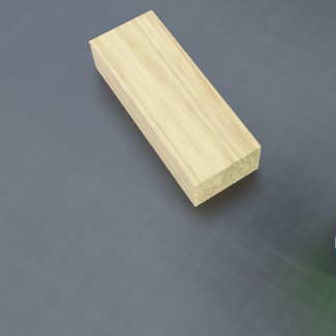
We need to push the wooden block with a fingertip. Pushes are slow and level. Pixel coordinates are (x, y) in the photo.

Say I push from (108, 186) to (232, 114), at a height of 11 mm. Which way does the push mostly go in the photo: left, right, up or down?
right

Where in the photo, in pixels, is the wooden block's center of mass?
(172, 103)

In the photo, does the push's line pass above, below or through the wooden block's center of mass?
Below it

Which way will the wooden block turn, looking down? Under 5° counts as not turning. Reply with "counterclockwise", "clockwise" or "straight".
counterclockwise
